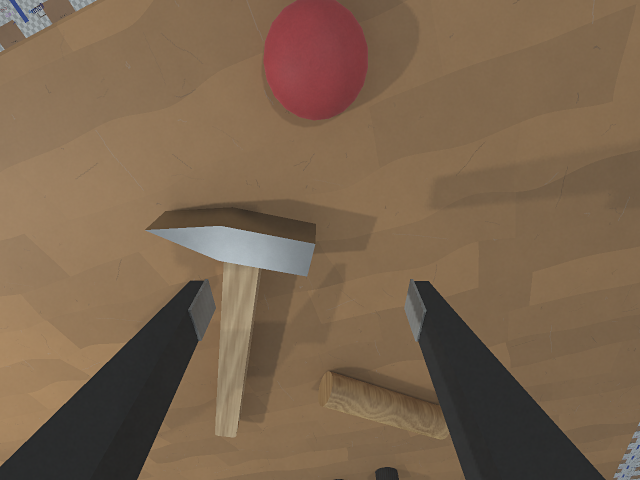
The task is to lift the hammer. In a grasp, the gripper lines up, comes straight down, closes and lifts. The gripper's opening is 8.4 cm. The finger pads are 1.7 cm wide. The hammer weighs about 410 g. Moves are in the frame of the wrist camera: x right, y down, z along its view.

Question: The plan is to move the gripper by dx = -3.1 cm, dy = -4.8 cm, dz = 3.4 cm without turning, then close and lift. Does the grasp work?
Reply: No

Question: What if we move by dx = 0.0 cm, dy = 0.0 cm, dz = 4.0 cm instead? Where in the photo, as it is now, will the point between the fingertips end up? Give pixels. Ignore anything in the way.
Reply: (311, 280)

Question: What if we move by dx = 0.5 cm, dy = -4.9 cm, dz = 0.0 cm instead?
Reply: (321, 181)
